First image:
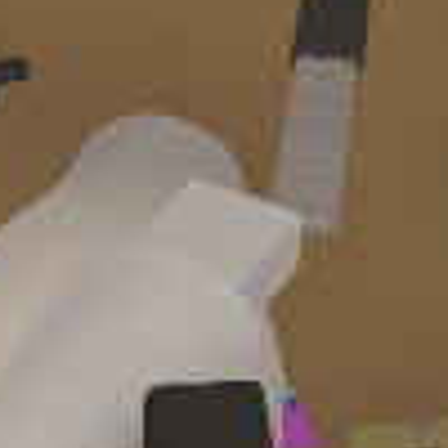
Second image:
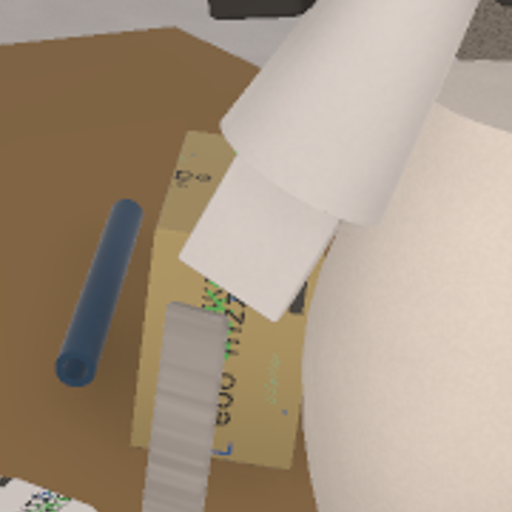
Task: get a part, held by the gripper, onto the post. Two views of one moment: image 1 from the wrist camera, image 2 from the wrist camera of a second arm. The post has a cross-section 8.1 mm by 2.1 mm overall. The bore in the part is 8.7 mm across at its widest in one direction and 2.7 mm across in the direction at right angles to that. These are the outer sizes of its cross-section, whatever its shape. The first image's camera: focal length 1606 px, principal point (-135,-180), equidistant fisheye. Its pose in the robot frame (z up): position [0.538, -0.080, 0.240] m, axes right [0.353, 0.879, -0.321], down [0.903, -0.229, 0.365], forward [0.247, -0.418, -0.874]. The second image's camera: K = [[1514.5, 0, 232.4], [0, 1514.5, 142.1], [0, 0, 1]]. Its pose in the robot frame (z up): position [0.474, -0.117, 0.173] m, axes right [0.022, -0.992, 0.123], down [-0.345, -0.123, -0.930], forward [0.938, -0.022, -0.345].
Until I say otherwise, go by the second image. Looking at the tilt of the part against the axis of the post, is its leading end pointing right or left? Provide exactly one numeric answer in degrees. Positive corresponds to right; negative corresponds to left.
-20
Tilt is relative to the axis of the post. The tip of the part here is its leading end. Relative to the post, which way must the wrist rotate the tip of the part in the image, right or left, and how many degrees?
Right, 20 degrees
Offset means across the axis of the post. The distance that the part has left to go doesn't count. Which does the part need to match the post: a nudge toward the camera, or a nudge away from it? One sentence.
It needs a nudge away from the camera.
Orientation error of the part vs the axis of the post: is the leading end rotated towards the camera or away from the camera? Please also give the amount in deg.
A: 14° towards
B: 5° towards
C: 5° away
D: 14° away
C
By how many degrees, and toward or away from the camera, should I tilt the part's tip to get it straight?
5 degrees, toward the camera.
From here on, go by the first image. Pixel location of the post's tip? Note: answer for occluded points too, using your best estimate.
(301,227)
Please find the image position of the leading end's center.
(245,222)
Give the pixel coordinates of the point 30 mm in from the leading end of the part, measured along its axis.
(94,382)
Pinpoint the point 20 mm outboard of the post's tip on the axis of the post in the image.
(281,339)
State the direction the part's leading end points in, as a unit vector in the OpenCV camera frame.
[0.64, -0.33, 0.70]
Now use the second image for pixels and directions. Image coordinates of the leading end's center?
(235,280)
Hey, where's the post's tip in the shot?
(198,309)
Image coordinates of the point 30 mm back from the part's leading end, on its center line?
(363,68)
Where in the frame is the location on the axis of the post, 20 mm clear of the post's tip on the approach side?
(218,156)
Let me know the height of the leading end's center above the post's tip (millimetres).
8 mm
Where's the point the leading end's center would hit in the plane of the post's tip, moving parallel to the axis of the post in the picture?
(227,340)
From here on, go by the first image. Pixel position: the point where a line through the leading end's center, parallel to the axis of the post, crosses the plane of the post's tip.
(254,181)
